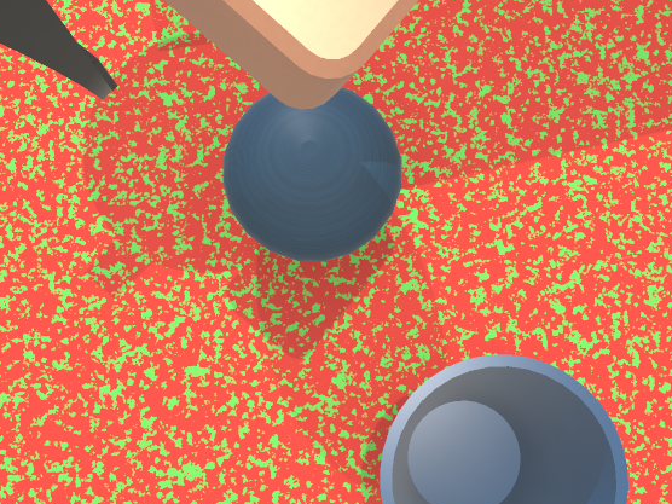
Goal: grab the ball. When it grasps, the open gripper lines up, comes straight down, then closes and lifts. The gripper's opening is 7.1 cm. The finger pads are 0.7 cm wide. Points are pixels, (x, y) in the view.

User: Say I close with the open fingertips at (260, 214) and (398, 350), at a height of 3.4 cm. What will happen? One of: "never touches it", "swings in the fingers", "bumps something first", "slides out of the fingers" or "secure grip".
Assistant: bumps something first
